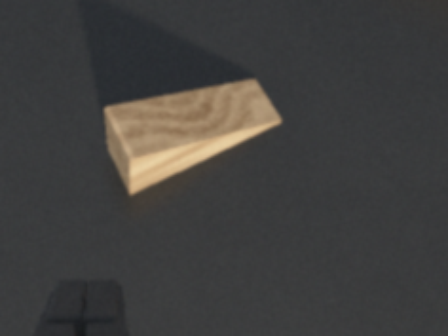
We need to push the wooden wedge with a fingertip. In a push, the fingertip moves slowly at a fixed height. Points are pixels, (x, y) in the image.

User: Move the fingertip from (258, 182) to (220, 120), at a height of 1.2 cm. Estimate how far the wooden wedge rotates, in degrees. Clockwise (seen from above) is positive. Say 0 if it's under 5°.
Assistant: -24
